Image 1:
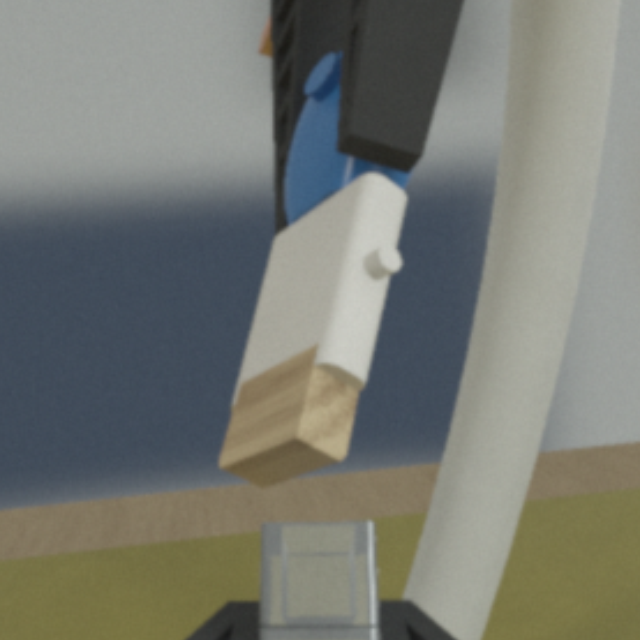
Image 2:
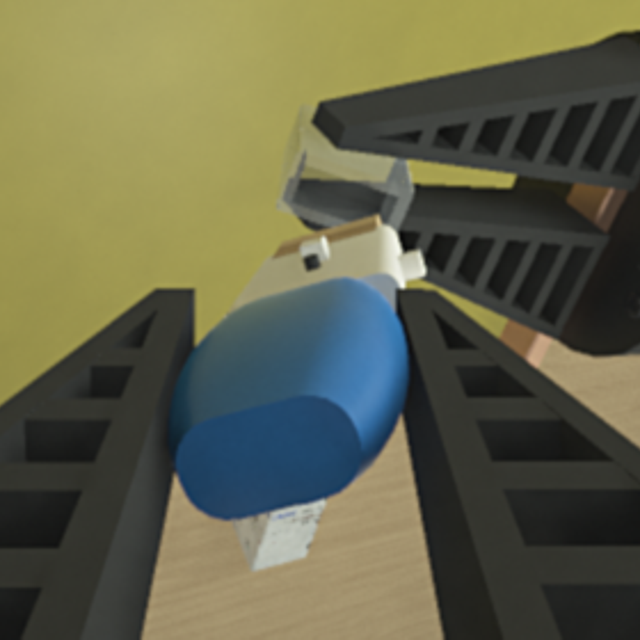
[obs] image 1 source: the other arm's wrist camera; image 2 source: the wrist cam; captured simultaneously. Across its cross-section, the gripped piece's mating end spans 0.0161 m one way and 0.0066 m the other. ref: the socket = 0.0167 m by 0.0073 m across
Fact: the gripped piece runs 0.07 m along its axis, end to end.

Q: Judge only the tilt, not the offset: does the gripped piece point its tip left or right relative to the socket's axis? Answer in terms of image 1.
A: Left
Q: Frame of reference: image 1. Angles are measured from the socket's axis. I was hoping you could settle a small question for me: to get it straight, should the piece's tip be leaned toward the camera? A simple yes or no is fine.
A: No
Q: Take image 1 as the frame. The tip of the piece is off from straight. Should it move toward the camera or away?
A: away
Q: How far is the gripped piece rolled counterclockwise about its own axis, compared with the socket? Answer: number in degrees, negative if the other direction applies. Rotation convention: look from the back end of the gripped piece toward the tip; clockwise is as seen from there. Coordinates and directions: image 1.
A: 38
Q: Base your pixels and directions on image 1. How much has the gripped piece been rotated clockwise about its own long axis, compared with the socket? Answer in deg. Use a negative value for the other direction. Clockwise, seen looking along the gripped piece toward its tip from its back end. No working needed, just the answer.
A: -38
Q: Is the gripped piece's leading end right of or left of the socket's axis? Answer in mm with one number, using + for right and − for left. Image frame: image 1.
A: -4.5
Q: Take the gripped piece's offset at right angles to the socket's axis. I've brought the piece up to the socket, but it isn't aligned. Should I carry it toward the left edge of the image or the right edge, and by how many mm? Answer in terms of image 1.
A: The right edge, 4.5 mm
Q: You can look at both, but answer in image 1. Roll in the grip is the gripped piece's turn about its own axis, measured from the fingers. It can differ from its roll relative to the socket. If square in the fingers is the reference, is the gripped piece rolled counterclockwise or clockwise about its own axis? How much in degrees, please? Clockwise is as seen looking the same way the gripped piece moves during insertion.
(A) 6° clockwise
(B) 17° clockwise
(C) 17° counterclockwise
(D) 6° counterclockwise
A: C
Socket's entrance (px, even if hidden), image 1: (318, 540)
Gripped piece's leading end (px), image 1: (278, 464)
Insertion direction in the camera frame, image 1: [0.01, 0.93, -0.37]
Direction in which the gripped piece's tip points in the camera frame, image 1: [-0.20, 0.84, -0.51]
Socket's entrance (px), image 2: (344, 199)
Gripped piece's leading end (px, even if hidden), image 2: (336, 247)
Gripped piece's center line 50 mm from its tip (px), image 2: (298, 364)
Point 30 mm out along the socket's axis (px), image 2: (348, 295)
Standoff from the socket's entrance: 8.6 mm
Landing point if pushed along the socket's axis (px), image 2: (335, 222)
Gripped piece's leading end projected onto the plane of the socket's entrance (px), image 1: (277, 540)
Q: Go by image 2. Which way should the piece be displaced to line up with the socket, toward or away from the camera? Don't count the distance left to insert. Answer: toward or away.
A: toward
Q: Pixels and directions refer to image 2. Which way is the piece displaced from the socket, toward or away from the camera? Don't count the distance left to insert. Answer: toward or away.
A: away
